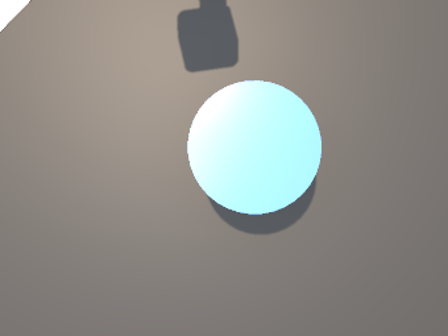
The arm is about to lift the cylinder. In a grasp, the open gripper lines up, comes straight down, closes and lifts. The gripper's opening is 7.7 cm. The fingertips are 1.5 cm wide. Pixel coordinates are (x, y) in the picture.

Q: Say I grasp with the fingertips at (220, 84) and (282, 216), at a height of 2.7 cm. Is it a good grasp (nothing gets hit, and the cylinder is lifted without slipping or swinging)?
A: Yes
